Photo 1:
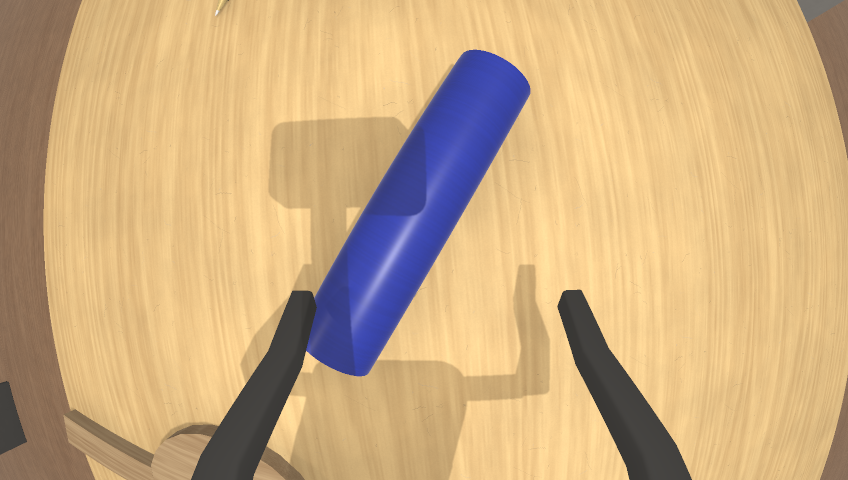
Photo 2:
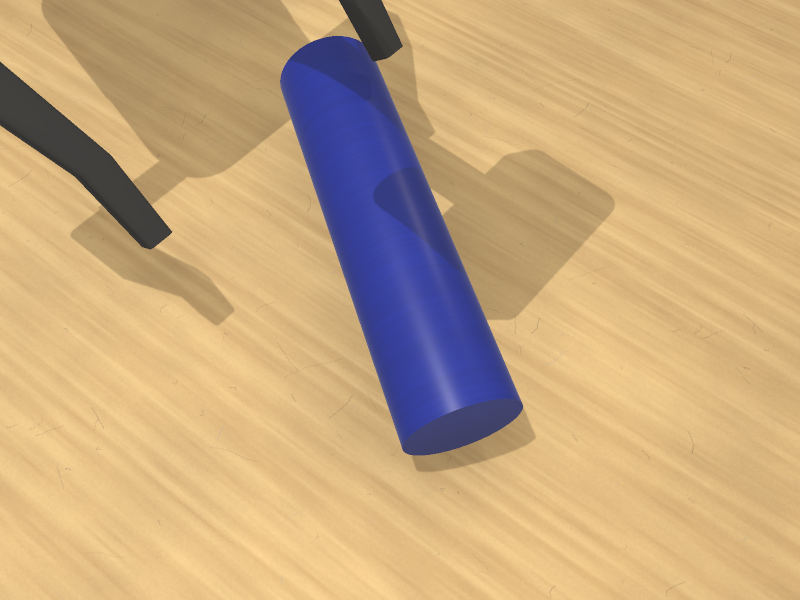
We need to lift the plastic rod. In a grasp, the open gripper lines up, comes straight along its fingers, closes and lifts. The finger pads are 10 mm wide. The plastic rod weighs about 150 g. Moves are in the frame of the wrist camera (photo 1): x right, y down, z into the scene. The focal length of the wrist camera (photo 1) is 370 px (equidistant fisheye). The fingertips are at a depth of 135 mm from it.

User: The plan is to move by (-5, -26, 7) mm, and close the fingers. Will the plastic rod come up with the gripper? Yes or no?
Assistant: No

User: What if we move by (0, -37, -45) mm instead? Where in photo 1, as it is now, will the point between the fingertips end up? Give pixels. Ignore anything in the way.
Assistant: (446, 182)

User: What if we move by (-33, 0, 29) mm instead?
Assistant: (363, 290)
